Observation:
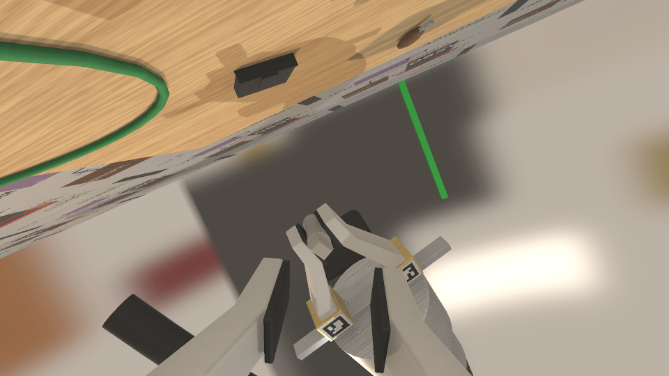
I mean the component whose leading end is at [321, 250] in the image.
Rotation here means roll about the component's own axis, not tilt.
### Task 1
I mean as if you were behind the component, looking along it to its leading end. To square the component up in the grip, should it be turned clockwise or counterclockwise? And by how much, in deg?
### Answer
15.2 degrees counterclockwise

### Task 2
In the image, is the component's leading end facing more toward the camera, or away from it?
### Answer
Toward

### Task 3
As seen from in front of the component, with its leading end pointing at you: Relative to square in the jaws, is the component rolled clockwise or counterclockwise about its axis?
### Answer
Counterclockwise

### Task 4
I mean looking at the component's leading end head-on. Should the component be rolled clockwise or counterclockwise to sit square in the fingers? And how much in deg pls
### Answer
15.2 degrees clockwise
